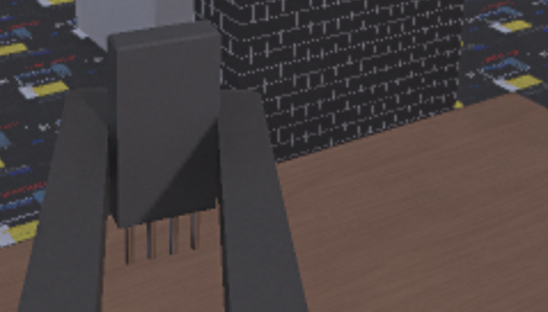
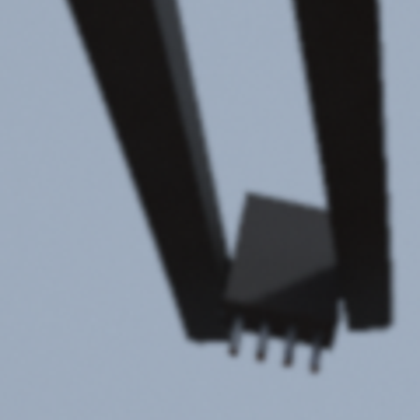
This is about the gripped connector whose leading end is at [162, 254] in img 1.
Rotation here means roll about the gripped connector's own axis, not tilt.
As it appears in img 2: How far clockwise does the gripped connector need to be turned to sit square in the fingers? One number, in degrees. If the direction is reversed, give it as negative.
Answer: -19
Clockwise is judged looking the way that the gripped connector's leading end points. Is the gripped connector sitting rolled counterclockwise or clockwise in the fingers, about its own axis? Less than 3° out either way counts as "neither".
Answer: counterclockwise
